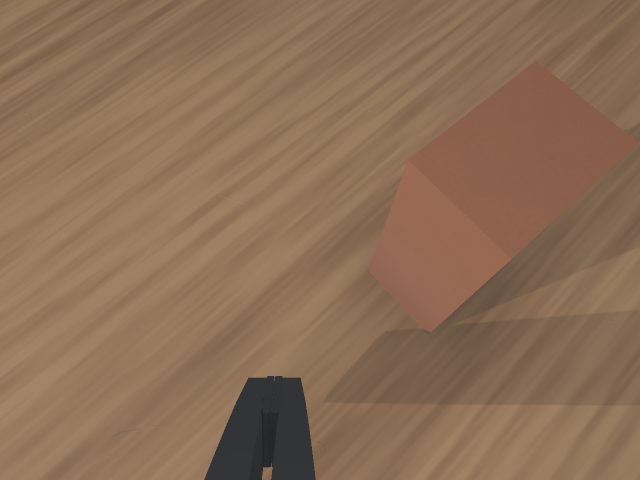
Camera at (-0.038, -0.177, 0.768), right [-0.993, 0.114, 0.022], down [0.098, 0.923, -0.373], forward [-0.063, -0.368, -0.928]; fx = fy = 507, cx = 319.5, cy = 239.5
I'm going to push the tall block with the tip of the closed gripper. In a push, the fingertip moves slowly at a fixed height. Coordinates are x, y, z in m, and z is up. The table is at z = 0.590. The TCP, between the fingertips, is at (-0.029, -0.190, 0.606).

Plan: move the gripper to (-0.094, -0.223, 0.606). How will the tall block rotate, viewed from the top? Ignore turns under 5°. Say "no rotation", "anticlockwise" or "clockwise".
anticlockwise

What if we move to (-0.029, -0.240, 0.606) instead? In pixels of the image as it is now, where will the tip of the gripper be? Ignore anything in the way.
(263, 249)

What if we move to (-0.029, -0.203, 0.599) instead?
(273, 360)

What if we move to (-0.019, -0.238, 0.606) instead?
(231, 256)

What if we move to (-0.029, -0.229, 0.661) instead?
(243, 206)
